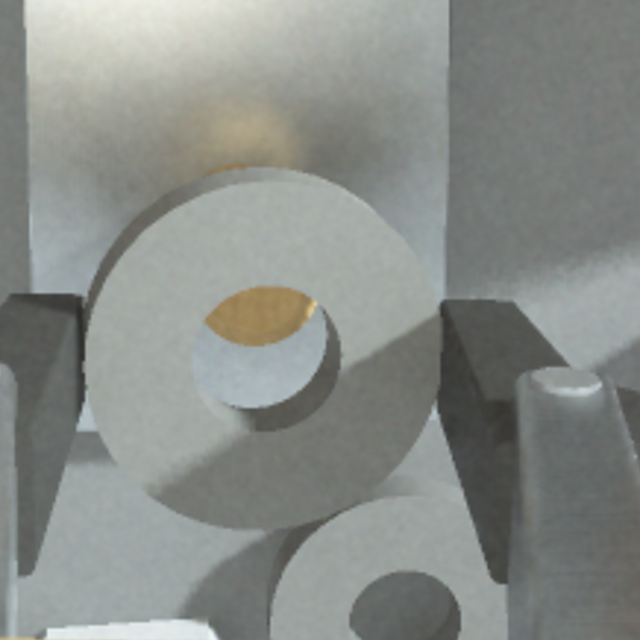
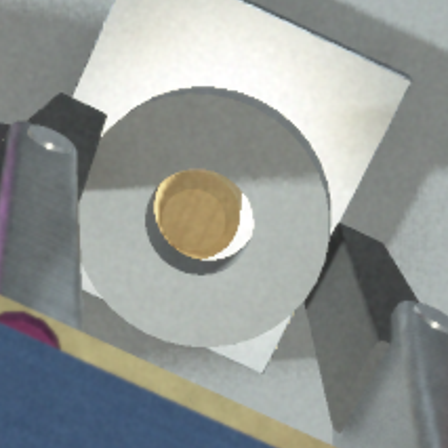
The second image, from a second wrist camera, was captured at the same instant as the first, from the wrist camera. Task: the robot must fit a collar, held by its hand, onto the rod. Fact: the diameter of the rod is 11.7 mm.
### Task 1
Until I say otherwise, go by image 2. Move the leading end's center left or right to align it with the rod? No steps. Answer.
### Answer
left
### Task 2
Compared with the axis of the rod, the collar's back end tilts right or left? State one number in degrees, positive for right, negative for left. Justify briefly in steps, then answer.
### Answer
Leading end at (206, 209)
10 mm back along its center line: (194, 231)
If it were straight, that would be at (200, 234)
The difference has a component of 7.5 px left
At about 8.78 px/mm, that's 7.5 / 8.78 = 0.9 mm
Its back end leans asin(0.9 / 10) = 5° that way, so its leading end points right
Answer: -5
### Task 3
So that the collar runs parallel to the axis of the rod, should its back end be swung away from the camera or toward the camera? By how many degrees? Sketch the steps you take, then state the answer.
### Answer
If it were straight, the collar would be seen about 17° from end-on
It's seen about 16° from end-on
Its back end leans 17 - 16 = 1° toward the camera, so its leading end points away from the camera
Answer: 1 degree away
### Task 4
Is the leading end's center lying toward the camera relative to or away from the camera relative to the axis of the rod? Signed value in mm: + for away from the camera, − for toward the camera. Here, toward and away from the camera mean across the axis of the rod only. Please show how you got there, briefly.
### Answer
Image 2: leading end at (206, 209), rod at (193, 220)
Image 1: leading end at (255, 337), rod at (257, 289)
Let g be the gap along the axis, d the offset away from image 2's camera, and s the offset to the right in image 2
s ≈ 1.2 mm
In image 2 it looks -1.6 mm out along the axis: 0.3 g + 0.95 d - 0.01 s = -1.6
In image 1 it looks 4.0 mm out along the axis: 0.28 g - 0.96 d - 0.02 s = 4.0
Solving: g = 4.1 mm, d = -3.0 mm
Answer: -3.0
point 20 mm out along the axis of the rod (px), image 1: (275, 358)
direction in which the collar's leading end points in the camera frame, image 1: [-0.14, -0.19, 0.97]
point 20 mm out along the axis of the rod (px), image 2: (181, 273)
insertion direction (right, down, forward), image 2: [0.08, -0.17, 0.98]
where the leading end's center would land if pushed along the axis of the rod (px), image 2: (207, 199)
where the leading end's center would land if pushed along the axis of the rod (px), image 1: (251, 324)
